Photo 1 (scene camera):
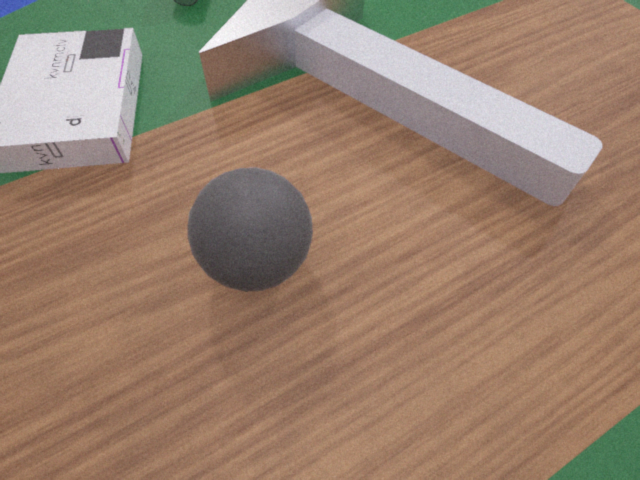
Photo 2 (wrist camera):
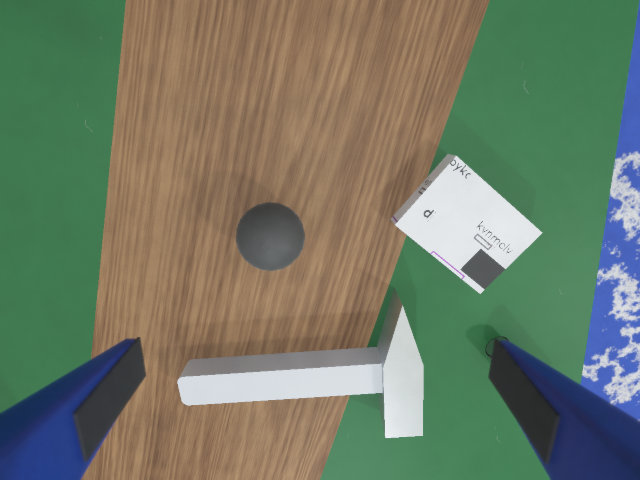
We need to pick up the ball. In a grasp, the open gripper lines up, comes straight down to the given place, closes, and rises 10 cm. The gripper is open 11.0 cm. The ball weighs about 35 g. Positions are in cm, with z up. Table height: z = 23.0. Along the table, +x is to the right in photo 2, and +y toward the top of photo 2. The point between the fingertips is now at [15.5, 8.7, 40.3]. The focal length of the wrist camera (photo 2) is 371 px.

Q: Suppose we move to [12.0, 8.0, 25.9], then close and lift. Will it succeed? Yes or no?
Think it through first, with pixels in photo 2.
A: Open fingertips: [188, 239] and [347, 240]
Their height above the table: 2.9 cm
Way in: clear.
The fingers overlap it by 1.9 cm from their tips.
Width at the pads: 4.6 cm
Once gripped, the pads press on it about 10° from head-on.
Weight: about 35 g
Center of mass: [270, 236], 0.1 cm horizontally from the middle of where it's gripped
The pads can hold that.
Answer: Yes

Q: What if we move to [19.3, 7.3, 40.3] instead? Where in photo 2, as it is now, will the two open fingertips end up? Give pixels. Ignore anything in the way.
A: [265, 392] and [600, 393]

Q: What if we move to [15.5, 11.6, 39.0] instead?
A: [148, 256] and [485, 258]
